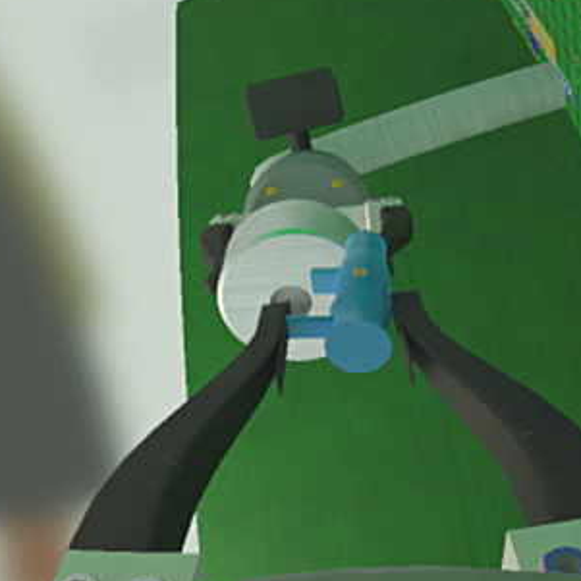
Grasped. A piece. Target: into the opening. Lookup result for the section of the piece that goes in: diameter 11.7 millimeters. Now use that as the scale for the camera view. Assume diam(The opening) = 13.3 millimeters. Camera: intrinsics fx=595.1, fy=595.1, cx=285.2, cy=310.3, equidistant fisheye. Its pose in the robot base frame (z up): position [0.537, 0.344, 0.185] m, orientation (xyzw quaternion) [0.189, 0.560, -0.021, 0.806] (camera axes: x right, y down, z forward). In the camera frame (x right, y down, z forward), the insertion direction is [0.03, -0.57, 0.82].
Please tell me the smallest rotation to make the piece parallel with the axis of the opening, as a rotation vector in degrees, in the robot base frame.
[-5, -4, -2]
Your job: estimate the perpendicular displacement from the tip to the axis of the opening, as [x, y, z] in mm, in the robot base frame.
[7.6, 7.9, 28.3]
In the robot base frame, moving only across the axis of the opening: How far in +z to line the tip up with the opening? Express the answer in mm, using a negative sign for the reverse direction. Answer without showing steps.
28
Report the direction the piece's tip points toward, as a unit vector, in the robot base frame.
[0.63, -0.77, -0.06]
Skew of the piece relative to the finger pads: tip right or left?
right
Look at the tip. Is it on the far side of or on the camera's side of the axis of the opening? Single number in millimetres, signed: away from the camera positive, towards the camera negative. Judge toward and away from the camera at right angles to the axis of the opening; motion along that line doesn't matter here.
-19
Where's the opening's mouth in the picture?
(291, 303)
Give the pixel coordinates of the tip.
(365, 246)
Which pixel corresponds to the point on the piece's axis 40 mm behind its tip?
(359, 329)
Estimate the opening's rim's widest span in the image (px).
43 px
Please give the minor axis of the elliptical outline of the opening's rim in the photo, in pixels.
35 px
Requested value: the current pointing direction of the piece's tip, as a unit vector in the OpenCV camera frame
[0.15, -0.57, 0.80]
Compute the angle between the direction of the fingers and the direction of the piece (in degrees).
14°
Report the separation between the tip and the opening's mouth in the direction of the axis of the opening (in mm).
2 mm
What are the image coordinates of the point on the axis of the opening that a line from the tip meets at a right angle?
(290, 306)
